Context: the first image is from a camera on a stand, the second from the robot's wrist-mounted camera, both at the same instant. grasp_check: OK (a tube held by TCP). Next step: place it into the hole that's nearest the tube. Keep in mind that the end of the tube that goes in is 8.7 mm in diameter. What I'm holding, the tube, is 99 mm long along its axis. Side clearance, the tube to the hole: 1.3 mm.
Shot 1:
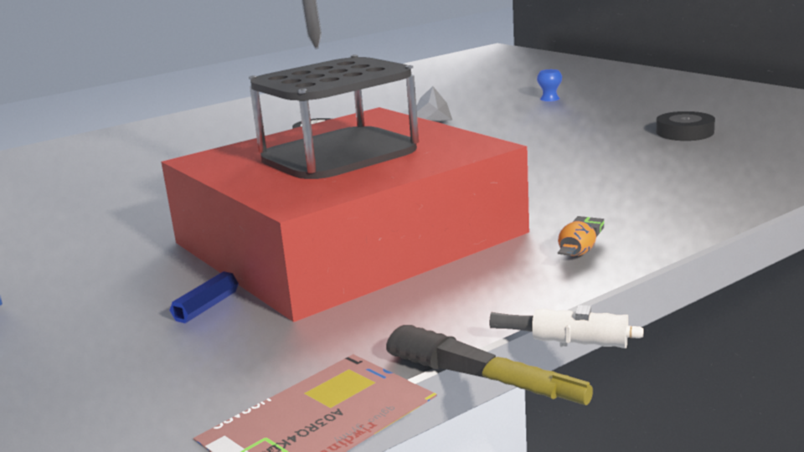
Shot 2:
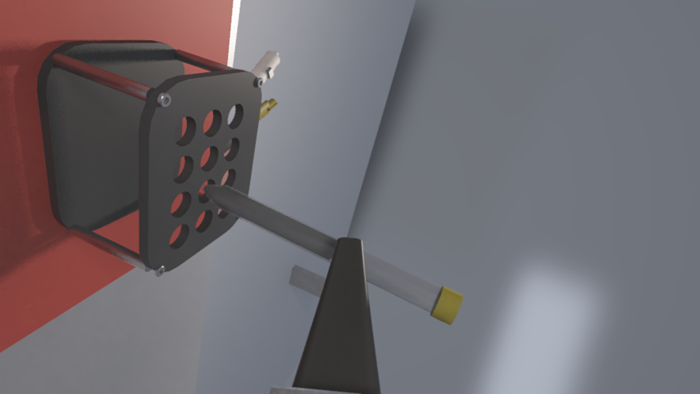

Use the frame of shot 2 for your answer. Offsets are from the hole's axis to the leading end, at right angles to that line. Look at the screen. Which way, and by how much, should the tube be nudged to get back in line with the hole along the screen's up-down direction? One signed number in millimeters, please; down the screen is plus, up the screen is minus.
-3.1 mm

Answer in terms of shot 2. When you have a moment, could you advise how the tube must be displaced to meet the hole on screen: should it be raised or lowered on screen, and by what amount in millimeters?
Raised, 3.1 mm

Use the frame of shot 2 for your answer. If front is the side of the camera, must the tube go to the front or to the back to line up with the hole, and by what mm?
To the back, 1.2 mm.

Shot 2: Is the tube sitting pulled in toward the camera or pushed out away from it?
Pulled in toward the camera, 1.2 mm.

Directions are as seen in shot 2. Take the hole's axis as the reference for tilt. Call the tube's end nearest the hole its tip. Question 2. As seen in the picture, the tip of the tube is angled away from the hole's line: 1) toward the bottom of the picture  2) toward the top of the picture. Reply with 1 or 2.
2

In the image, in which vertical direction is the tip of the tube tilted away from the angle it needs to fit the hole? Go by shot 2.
Up
